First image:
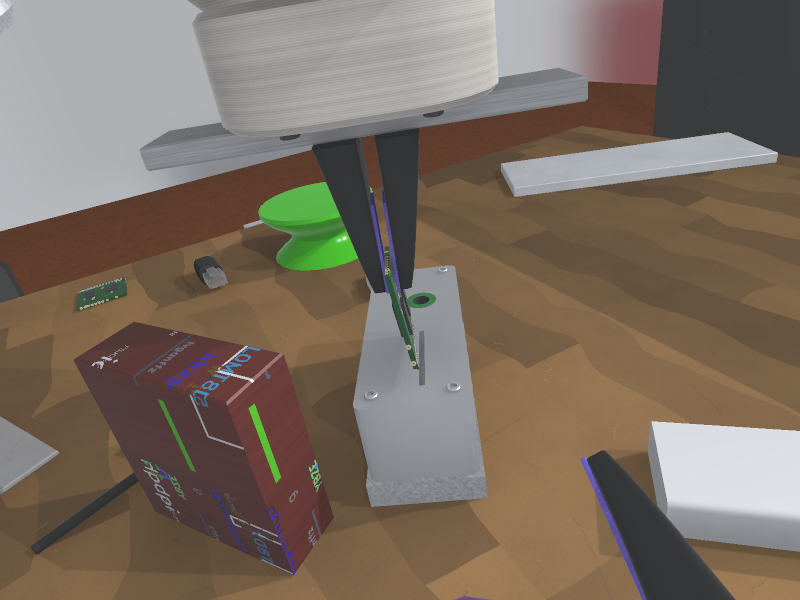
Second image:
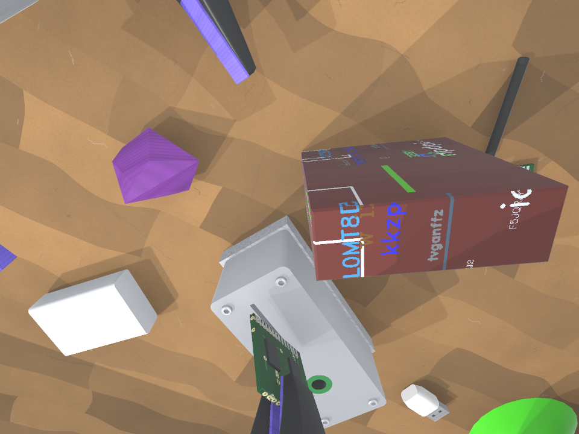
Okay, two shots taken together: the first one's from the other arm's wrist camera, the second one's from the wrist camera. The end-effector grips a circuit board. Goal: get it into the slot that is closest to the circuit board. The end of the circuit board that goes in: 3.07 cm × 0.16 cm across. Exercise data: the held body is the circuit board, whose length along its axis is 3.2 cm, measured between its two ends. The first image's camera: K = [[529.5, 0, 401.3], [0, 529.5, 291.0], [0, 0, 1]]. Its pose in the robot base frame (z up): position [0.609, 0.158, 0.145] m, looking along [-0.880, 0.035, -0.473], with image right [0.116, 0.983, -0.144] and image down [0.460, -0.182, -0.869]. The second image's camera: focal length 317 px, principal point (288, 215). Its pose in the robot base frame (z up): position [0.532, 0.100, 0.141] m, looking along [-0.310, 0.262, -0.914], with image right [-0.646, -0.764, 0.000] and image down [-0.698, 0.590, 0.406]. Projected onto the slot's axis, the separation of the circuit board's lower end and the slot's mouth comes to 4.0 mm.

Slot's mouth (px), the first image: (421, 356)
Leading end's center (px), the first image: (414, 348)
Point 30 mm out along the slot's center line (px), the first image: (409, 277)
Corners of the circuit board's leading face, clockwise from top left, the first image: (410, 329), (414, 328), (419, 370), (414, 371)
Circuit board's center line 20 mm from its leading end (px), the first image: (397, 294)
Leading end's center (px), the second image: (275, 334)
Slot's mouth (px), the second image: (273, 330)
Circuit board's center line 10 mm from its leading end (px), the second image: (279, 354)
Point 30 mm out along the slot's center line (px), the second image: (269, 398)
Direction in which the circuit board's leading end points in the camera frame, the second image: [-0.18, -0.42, 0.89]
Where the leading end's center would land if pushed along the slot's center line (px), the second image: (276, 326)
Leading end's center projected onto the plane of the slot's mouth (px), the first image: (416, 358)
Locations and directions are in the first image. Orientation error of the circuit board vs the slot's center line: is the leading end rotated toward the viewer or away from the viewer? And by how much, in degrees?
7° toward
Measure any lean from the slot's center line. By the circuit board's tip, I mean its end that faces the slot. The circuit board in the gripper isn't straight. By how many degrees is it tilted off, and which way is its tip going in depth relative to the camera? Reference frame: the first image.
7°, tip toward the camera
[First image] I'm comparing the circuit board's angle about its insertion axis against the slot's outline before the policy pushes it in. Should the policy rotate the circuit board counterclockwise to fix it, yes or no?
No.
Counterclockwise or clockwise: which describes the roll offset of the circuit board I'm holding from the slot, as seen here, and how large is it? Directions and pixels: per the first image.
Counterclockwise, 5°.
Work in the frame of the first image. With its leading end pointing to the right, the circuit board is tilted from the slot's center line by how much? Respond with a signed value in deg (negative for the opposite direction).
+7
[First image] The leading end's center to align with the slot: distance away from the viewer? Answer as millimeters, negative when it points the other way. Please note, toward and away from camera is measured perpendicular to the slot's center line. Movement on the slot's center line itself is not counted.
+0.6
